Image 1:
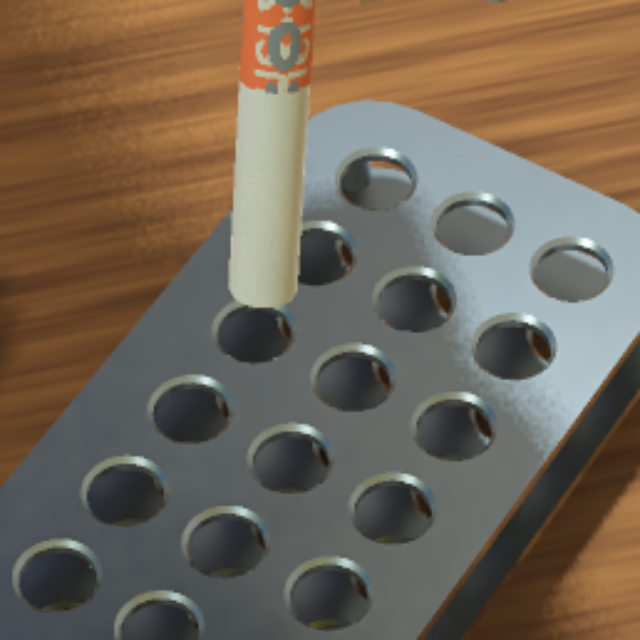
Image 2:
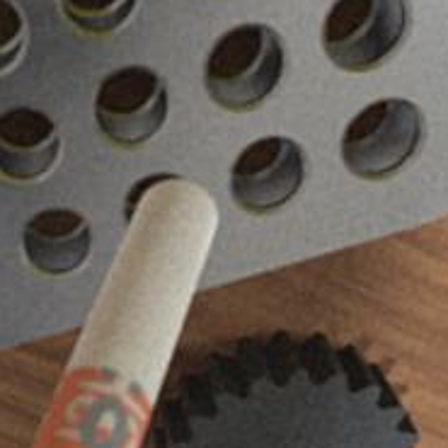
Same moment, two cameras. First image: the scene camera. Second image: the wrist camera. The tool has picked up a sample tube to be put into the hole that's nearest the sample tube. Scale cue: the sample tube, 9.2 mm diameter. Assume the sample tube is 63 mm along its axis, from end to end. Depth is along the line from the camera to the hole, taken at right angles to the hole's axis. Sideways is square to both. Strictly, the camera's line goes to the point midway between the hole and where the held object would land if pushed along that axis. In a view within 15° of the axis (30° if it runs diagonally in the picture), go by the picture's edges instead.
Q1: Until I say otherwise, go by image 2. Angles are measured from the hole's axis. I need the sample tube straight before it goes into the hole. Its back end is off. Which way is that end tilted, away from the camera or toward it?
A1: Away from the camera.

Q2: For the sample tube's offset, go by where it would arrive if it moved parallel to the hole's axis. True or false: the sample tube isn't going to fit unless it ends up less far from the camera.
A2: True

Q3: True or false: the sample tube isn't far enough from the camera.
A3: False

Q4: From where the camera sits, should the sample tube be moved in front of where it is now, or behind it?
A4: in front

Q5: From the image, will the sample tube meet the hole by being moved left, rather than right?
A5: Yes

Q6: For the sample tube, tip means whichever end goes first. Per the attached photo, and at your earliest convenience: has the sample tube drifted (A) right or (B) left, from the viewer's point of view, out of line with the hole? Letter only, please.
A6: A

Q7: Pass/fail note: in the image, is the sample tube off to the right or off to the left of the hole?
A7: Off to the right

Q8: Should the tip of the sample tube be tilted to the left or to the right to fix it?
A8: The tip should be tilted to the left.

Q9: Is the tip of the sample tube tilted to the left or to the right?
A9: The tip is tilted to the right.

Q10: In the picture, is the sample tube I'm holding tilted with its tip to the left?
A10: No
